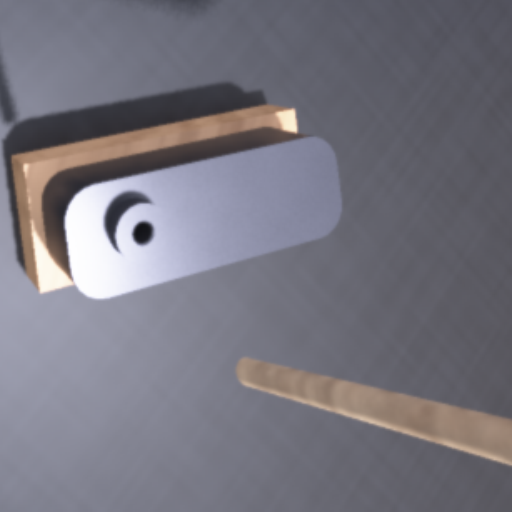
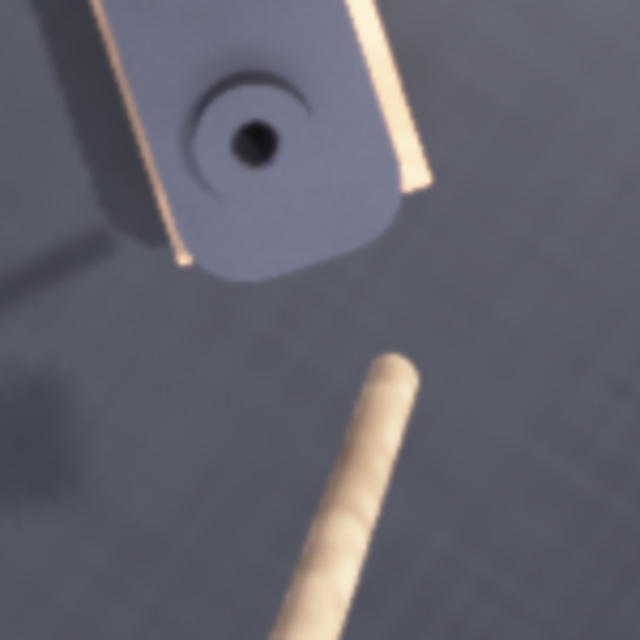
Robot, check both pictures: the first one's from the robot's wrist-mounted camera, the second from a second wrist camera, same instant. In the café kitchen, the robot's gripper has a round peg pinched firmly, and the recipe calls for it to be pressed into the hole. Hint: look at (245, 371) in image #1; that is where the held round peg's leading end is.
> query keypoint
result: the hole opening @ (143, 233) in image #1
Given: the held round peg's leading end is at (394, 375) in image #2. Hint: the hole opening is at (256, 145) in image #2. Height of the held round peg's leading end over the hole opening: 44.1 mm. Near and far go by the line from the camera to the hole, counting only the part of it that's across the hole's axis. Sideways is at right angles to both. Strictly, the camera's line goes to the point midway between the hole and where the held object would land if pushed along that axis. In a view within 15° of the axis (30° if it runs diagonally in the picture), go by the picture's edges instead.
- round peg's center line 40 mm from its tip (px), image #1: (469, 430)
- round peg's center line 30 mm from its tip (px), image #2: (312, 614)
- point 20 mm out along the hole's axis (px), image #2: (267, 221)
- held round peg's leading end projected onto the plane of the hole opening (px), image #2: (337, 170)
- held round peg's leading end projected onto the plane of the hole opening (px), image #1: (126, 272)
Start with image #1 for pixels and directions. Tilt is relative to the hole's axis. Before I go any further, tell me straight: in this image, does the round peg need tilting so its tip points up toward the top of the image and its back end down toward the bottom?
Yes
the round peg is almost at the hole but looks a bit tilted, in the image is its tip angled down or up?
its tip is angled down.
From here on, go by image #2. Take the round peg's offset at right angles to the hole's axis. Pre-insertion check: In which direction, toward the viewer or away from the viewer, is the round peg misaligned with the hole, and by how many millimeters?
Away from the viewer, 5 mm
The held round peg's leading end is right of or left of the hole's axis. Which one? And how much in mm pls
right, 8 mm
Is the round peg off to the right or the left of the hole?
It's off to the right.
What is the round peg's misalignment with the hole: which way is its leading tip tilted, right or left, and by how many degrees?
Right, 19 degrees
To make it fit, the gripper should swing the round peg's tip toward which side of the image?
Left
